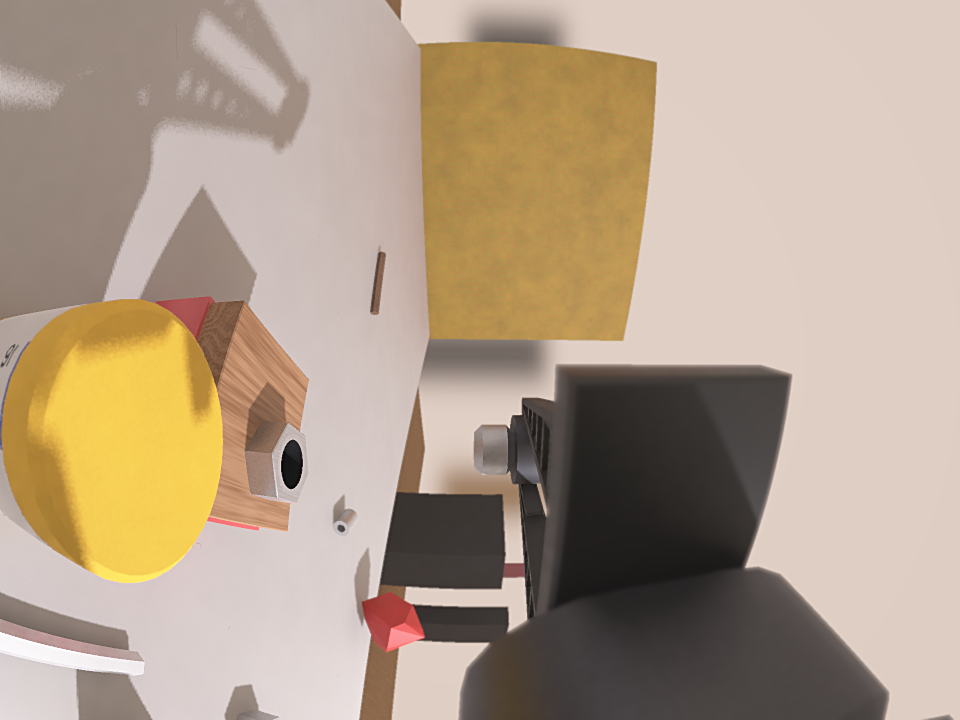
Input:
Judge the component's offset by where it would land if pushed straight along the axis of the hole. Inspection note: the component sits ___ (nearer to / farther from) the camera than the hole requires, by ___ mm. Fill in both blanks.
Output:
Farther from, 5 mm
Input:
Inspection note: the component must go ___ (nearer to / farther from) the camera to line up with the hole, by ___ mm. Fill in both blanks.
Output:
Nearer to, 5 mm
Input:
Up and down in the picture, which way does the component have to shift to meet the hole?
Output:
Down
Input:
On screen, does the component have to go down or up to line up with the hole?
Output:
Down
